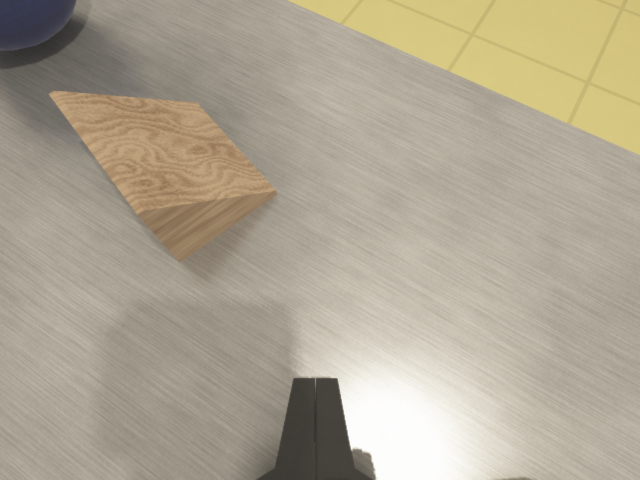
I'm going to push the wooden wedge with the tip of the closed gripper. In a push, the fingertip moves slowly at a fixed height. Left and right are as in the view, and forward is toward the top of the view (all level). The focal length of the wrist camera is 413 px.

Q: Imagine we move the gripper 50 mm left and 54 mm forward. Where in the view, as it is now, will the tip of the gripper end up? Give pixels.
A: (171, 227)

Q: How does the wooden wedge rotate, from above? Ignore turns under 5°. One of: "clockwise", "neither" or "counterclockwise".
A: clockwise

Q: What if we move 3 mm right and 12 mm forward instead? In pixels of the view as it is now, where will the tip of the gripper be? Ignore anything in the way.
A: (324, 354)
